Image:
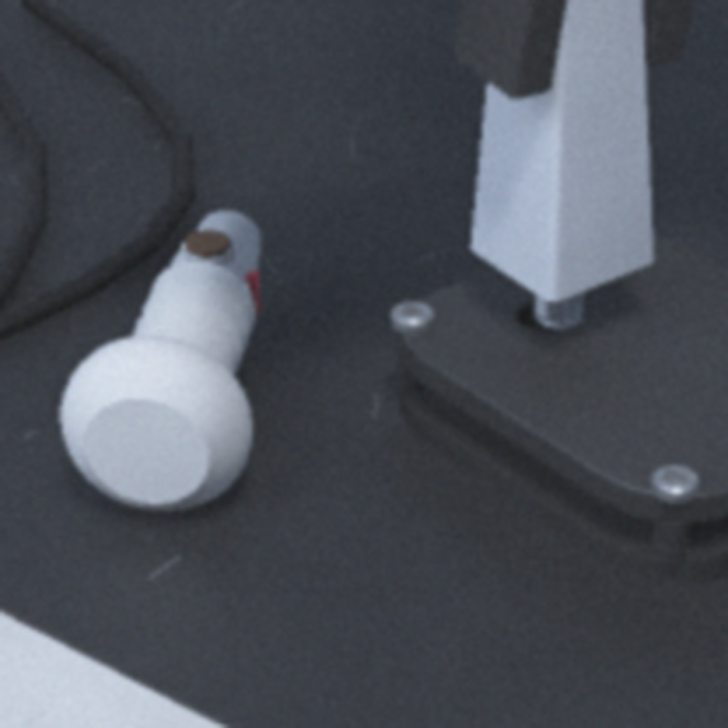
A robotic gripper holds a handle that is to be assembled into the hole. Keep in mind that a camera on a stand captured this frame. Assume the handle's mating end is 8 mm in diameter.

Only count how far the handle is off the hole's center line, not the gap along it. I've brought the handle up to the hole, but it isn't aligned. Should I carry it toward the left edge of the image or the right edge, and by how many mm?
The left edge, 2.4 mm
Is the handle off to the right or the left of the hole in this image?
The right
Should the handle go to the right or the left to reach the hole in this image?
The left
